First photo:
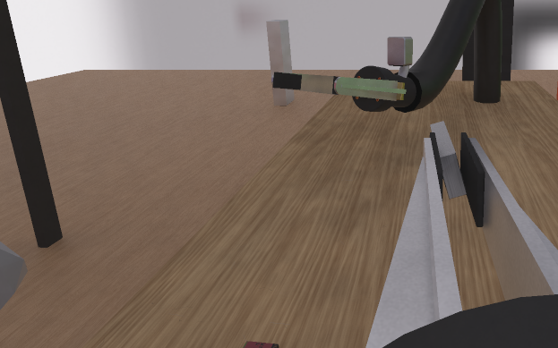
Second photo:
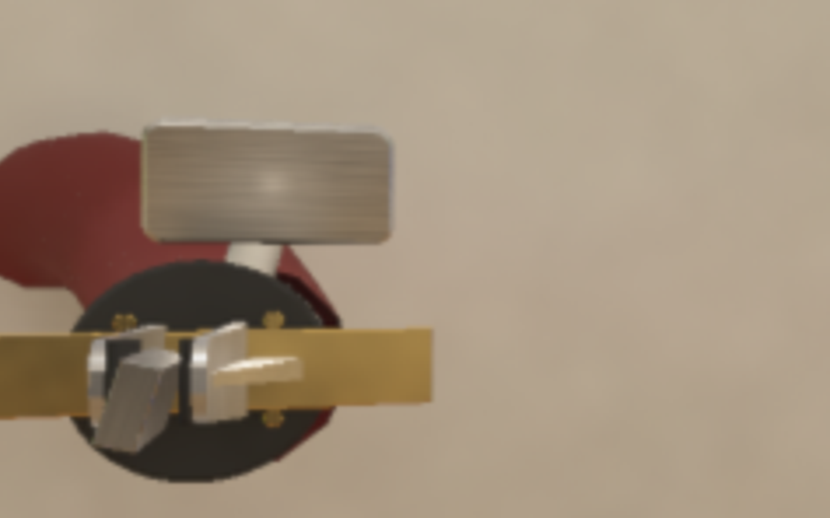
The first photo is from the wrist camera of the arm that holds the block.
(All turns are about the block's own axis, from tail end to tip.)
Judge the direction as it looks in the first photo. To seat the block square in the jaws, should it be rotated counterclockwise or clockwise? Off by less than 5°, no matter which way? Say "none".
Clockwise
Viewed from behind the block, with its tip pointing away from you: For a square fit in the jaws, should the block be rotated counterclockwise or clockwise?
Clockwise
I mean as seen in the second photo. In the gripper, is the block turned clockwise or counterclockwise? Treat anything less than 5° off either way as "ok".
Clockwise
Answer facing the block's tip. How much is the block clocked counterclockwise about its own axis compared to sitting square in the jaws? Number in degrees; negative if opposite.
-16
